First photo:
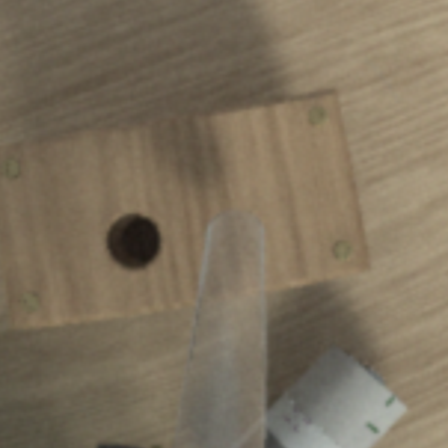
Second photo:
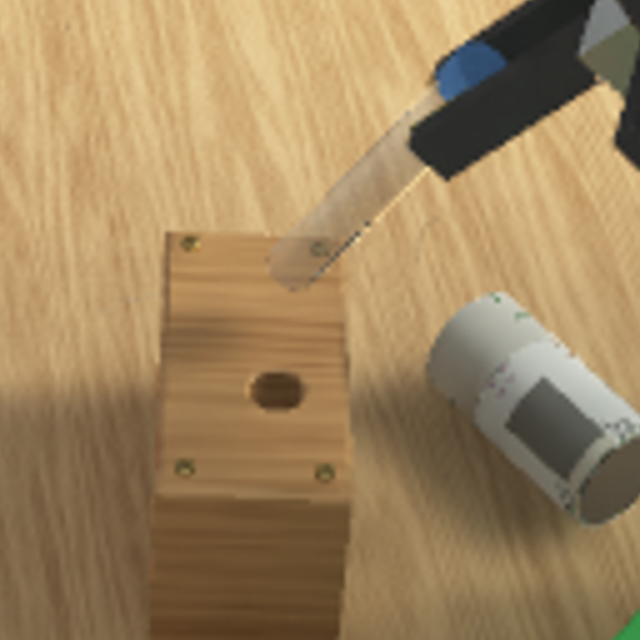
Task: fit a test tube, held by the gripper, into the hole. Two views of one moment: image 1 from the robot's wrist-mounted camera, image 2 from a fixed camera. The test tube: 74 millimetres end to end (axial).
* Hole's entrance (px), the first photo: (133, 240)
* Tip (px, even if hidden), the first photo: (235, 232)
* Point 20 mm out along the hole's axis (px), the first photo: (123, 242)
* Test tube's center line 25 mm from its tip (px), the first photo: (230, 312)
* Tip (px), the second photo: (287, 271)
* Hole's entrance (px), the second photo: (276, 389)
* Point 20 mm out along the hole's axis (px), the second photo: (282, 317)
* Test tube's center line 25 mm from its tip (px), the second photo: (350, 207)
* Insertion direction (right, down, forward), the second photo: [-0.07, 0.77, 0.63]
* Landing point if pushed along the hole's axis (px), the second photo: (283, 321)
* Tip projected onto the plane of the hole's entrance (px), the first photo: (230, 232)

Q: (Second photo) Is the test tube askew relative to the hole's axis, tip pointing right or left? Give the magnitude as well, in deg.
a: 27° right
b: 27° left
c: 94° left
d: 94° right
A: b

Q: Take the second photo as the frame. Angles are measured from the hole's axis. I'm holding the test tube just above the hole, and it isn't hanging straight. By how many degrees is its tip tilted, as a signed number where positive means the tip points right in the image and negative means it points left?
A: -27°

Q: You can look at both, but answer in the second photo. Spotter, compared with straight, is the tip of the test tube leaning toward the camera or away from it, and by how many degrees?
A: Away from the camera, 9°

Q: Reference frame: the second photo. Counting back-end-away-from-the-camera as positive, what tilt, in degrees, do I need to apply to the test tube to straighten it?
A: 9 degrees

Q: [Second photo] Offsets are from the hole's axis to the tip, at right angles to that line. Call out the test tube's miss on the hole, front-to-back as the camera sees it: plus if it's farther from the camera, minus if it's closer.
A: +19 mm

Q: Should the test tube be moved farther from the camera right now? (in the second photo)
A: No
